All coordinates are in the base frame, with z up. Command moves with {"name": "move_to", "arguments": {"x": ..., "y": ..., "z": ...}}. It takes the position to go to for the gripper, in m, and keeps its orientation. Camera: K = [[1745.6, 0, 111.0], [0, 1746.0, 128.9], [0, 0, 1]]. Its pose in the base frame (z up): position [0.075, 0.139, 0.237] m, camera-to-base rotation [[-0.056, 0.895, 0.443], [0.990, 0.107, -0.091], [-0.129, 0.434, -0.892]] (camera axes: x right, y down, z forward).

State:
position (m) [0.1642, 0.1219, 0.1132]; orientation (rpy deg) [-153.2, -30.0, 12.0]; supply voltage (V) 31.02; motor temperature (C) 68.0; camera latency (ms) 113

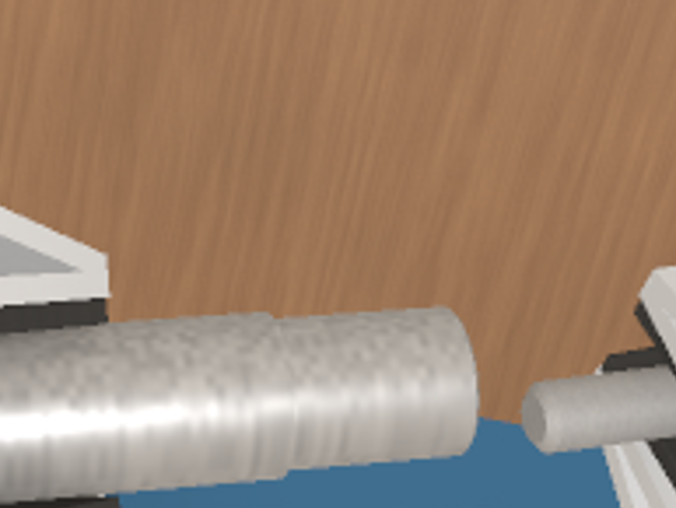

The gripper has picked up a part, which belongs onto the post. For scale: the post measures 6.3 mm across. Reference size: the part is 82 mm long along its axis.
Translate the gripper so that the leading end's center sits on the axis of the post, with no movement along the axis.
{"name": "move_to", "arguments": {"x": 0.1665, "y": 0.1234, "z": 0.1167}}
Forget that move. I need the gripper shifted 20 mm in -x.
{"name": "move_to", "arguments": {"x": 0.1442, "y": 0.1219, "z": 0.1132}}
